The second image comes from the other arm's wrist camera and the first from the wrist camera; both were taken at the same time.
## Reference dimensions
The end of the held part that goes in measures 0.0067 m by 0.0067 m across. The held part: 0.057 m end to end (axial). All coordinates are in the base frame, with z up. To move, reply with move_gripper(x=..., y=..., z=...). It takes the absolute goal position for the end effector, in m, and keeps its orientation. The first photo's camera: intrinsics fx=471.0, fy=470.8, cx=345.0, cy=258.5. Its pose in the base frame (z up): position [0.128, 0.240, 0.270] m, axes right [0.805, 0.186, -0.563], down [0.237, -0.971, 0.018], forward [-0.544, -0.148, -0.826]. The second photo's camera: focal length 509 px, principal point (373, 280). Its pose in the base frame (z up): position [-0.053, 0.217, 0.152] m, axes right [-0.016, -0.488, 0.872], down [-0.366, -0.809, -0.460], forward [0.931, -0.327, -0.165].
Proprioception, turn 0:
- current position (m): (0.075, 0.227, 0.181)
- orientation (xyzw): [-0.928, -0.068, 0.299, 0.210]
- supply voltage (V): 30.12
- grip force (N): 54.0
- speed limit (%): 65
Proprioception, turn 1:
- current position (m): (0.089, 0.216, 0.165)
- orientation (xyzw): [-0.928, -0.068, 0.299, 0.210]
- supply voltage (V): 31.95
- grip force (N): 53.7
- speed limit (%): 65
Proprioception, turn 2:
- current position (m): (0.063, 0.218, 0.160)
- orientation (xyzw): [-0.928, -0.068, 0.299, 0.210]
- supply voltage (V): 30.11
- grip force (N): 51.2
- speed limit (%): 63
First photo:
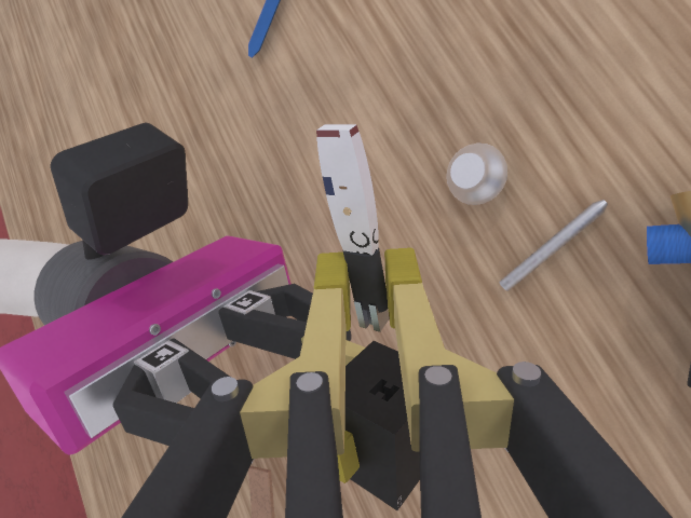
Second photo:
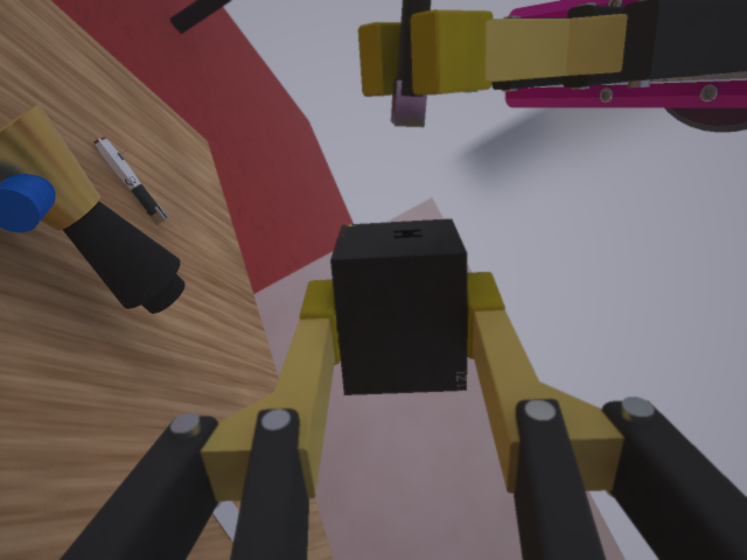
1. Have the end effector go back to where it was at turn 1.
move_gripper(x=0.089, y=0.216, z=0.165)
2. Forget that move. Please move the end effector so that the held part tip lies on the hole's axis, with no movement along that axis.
move_gripper(x=0.064, y=0.218, z=0.159)
